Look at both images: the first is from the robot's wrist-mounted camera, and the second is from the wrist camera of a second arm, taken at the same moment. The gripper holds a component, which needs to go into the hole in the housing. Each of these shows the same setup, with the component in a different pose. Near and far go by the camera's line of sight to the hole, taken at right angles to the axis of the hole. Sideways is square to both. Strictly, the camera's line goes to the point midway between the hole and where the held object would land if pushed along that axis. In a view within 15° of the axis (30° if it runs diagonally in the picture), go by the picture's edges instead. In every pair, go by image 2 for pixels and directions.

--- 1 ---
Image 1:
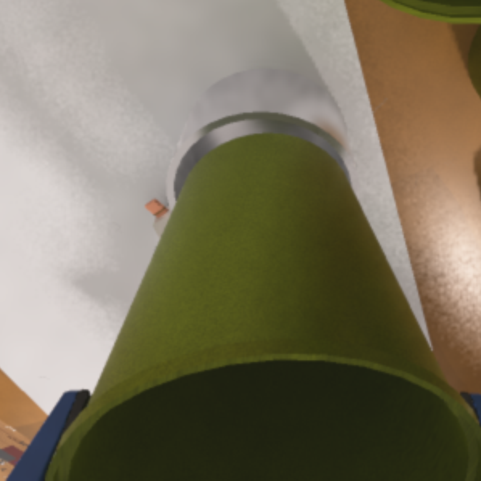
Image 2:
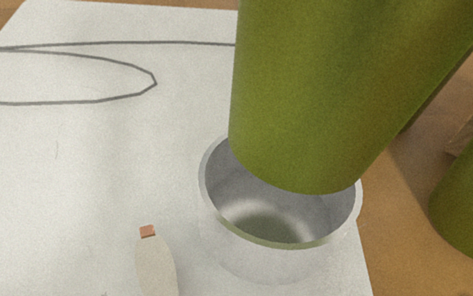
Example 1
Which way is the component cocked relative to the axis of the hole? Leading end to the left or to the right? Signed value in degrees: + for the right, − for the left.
-3
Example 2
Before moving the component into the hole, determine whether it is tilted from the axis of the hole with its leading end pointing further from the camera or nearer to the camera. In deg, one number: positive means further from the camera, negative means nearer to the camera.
-5
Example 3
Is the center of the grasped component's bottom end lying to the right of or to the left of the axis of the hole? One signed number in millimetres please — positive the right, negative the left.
2.0
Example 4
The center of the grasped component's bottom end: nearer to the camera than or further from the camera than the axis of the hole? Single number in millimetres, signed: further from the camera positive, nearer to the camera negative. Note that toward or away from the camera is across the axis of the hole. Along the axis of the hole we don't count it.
6.4
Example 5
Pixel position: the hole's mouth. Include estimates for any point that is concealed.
(279, 177)

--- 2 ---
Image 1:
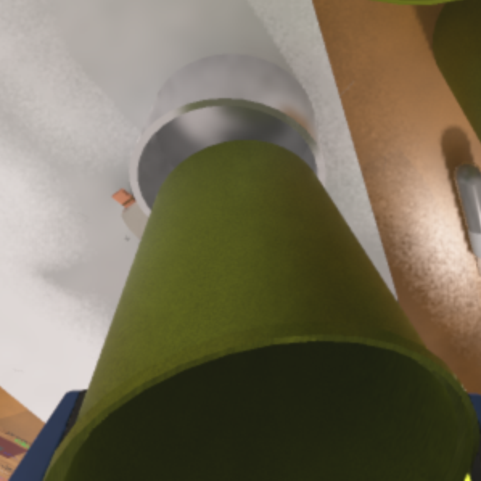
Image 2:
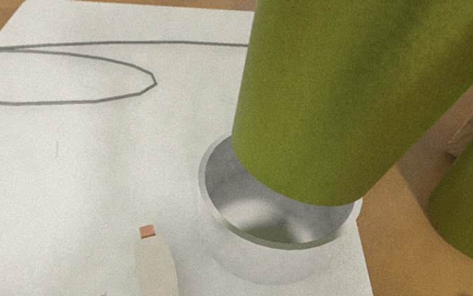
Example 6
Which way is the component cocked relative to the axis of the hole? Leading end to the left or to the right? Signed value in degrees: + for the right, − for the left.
-7
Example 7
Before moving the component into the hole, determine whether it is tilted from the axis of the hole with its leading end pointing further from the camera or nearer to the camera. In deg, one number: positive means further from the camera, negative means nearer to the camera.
-9
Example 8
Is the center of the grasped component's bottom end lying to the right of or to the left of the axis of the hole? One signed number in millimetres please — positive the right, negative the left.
4.6
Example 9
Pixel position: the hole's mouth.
(279, 177)

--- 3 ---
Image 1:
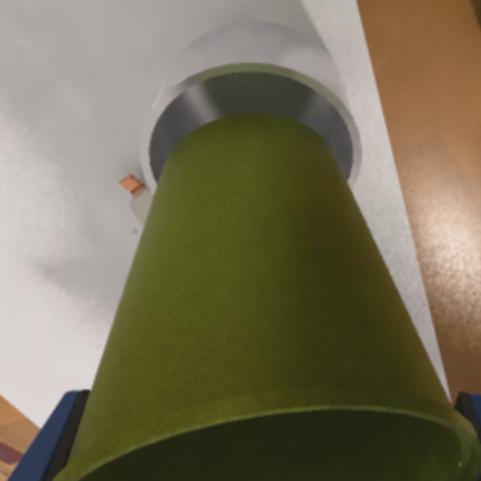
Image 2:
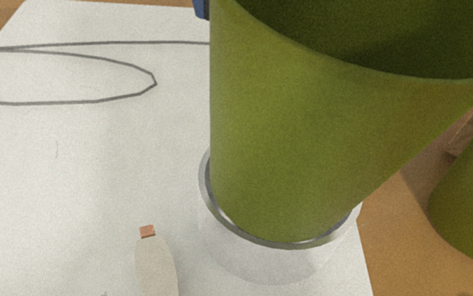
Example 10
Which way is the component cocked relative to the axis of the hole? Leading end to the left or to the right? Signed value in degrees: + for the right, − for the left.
-5
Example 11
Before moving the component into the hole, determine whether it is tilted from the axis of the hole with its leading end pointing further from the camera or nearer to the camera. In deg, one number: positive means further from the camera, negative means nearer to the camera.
3
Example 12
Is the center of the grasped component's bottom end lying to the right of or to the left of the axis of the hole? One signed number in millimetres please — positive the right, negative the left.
-0.2
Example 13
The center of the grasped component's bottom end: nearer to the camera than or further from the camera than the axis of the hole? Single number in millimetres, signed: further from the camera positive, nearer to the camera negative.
-5.2
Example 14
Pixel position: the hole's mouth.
(279, 177)

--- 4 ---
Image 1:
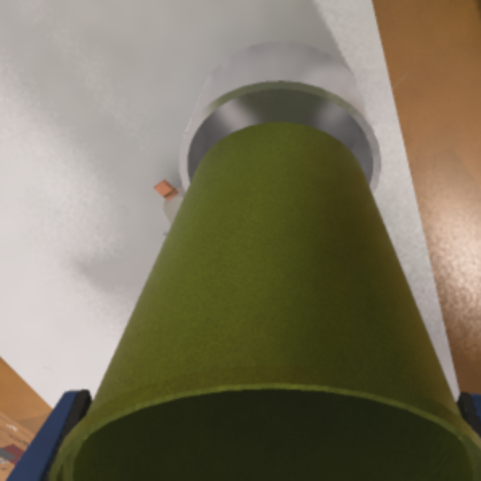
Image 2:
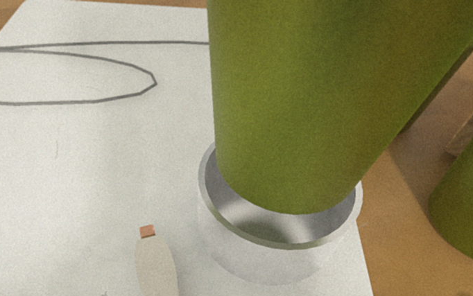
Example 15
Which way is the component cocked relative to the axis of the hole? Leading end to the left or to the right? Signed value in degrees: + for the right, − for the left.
0
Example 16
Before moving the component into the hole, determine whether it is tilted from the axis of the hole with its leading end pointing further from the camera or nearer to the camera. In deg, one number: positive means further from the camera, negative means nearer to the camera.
0
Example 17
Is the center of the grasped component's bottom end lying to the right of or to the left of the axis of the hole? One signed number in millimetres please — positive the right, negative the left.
0.0
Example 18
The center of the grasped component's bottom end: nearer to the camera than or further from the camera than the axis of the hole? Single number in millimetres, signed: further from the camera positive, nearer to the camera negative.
0.0
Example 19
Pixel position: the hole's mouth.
(279, 177)

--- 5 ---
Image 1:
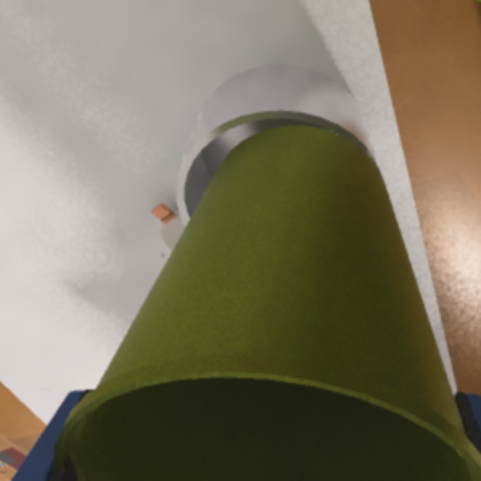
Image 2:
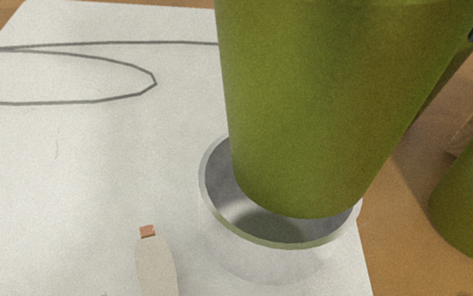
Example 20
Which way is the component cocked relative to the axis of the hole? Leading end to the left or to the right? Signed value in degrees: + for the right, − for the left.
5
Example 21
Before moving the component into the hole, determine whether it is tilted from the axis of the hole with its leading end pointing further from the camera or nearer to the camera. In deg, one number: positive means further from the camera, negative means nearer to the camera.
-1
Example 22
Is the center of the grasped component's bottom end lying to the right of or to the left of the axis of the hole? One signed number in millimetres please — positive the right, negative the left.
5.5
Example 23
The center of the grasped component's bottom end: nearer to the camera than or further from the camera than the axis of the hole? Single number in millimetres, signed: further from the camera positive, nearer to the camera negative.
4.2
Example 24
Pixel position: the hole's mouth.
(279, 177)
